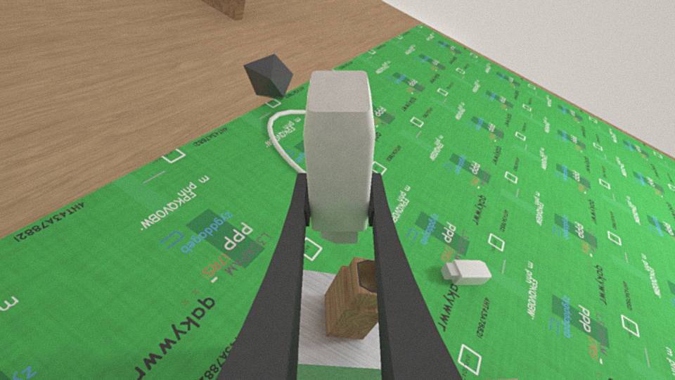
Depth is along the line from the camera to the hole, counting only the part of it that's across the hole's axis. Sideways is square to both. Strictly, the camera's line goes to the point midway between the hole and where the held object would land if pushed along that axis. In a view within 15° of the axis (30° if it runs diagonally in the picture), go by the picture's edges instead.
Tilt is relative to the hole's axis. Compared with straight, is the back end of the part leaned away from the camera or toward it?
Toward the camera
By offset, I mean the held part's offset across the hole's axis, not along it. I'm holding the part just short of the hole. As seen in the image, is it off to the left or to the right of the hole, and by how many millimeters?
To the left, 20.1 mm
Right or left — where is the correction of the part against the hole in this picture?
Right
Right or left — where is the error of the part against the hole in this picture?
Left
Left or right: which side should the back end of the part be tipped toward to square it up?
Right
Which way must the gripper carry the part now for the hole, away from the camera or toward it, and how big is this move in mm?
Away from the camera, 25.7 mm.
